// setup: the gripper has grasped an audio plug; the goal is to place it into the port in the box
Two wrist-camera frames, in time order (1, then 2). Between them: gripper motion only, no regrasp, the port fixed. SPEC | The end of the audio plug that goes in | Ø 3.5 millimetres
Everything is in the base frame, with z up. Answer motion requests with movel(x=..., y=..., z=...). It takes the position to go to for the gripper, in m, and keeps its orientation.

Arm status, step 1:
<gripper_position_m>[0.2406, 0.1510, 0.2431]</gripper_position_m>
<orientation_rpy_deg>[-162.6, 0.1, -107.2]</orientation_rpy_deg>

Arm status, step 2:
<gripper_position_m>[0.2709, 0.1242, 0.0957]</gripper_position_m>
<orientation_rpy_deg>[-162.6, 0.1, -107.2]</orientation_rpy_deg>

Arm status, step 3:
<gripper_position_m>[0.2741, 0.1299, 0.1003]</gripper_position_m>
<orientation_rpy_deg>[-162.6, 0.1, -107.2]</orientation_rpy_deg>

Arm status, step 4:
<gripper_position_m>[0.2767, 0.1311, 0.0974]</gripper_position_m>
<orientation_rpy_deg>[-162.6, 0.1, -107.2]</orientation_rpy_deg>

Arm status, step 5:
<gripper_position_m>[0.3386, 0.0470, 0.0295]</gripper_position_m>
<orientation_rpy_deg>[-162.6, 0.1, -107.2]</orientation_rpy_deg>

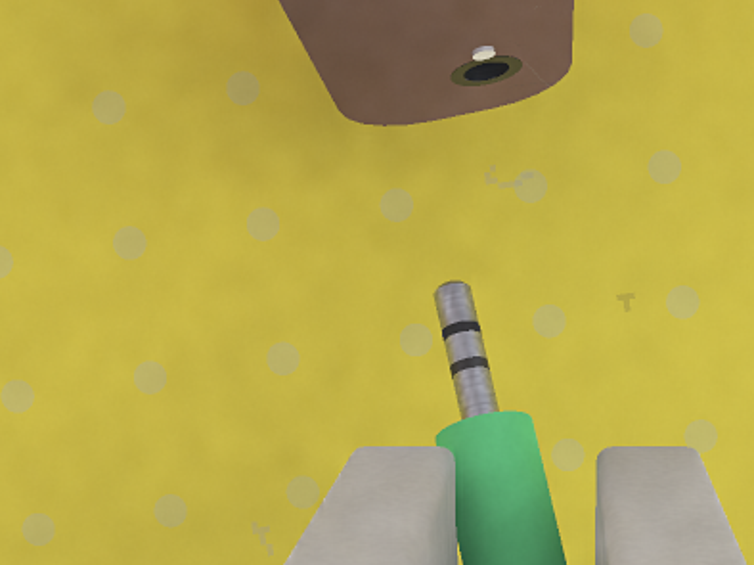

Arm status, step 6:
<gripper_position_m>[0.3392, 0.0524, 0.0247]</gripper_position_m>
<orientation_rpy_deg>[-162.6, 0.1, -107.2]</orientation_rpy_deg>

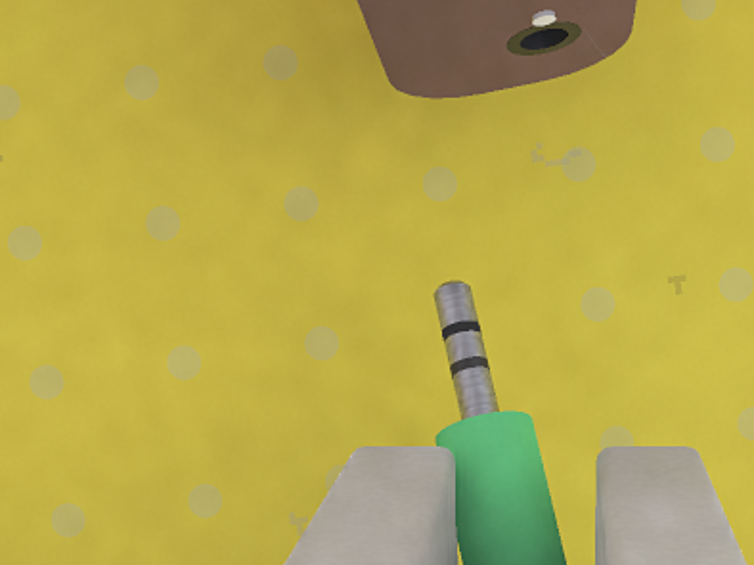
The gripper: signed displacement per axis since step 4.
[0.0625, -0.0787, -0.0727]
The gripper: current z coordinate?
0.0247
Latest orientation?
[-162.6, 0.1, -107.2]
